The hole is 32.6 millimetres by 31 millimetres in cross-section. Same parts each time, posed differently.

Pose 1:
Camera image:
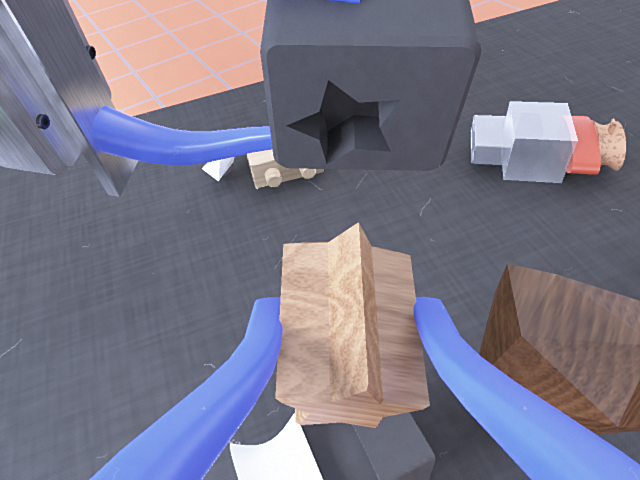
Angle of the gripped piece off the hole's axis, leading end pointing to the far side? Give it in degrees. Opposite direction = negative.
+3
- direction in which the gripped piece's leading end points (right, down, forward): [0.00, -0.82, 0.57]

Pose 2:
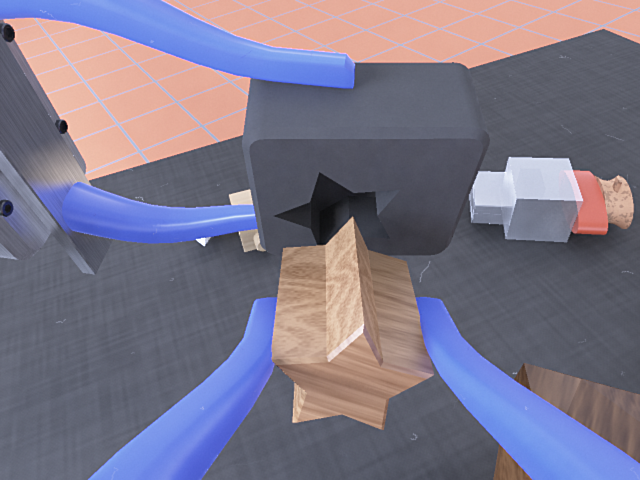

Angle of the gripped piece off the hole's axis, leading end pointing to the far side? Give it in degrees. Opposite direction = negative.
+21
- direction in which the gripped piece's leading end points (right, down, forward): [0.01, -0.56, 0.83]

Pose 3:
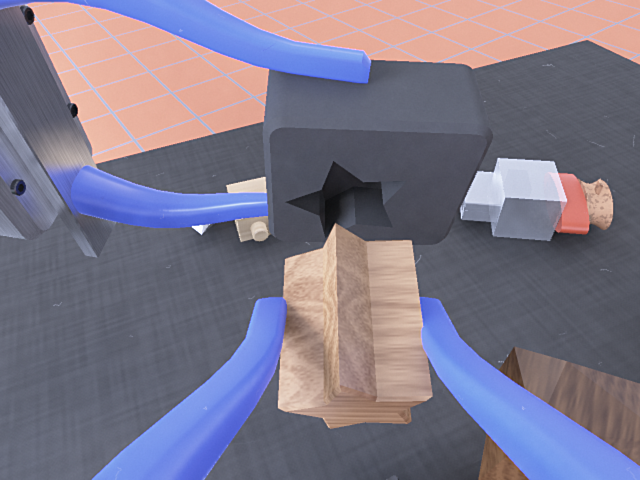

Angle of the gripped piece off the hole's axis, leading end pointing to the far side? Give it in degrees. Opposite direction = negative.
0
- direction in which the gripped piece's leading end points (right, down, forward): [0.00, -0.82, 0.57]

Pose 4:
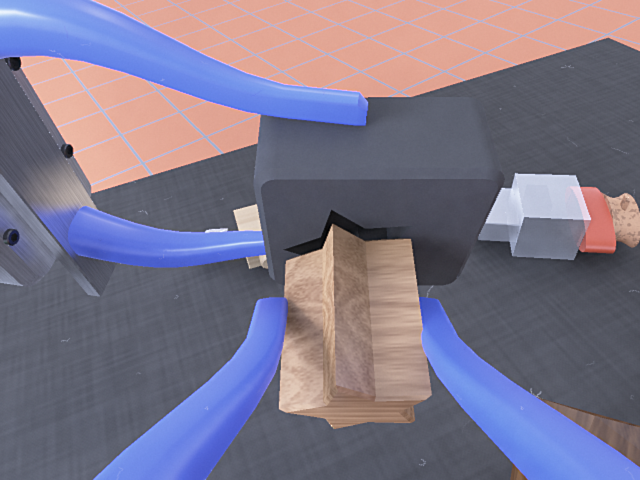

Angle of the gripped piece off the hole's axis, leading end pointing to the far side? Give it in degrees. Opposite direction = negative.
0
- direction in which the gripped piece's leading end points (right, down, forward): [0.00, -0.82, 0.57]

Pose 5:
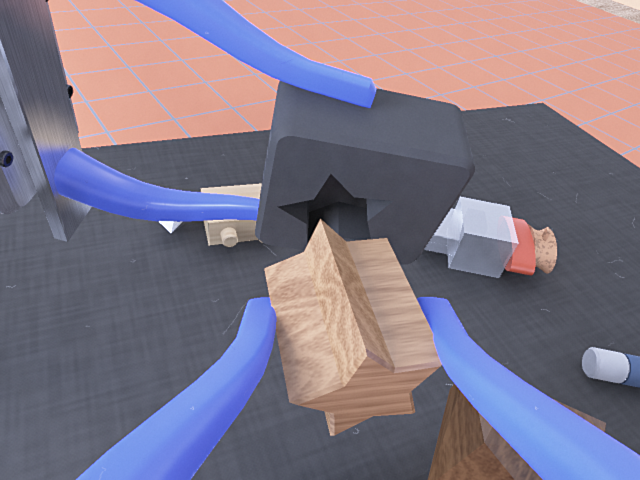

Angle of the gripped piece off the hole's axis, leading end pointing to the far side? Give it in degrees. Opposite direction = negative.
+10
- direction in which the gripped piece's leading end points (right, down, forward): [-0.22, -0.66, 0.72]

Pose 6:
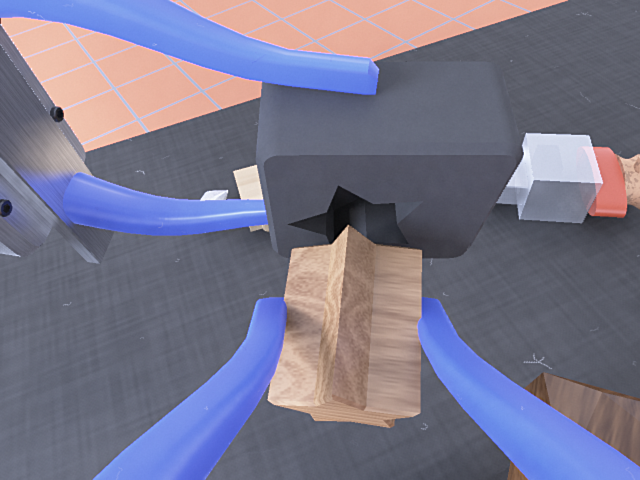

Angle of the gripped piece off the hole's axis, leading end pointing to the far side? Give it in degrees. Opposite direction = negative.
+1
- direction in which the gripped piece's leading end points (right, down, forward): [0.11, -0.87, 0.49]

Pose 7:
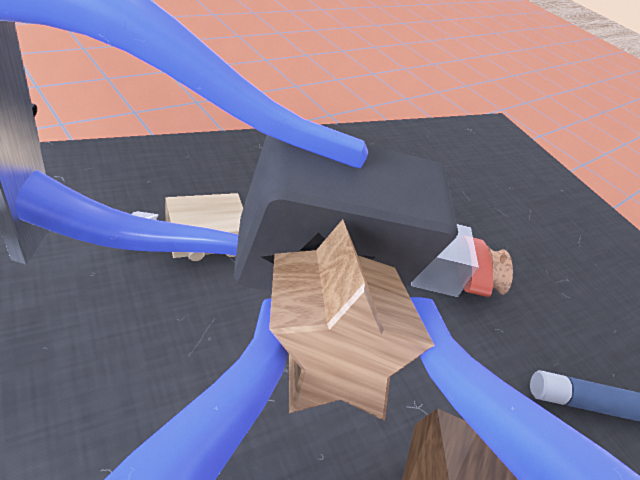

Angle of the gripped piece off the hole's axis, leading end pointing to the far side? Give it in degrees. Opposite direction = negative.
+35
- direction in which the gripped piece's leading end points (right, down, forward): [-0.06, -0.35, 0.94]

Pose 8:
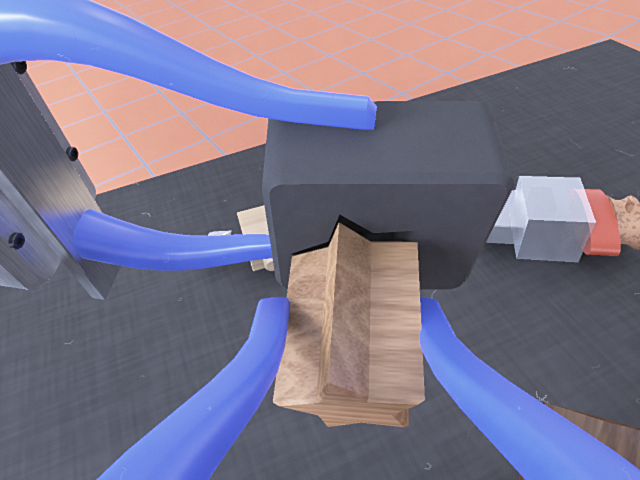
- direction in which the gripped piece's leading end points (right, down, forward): [0.08, -0.82, 0.57]
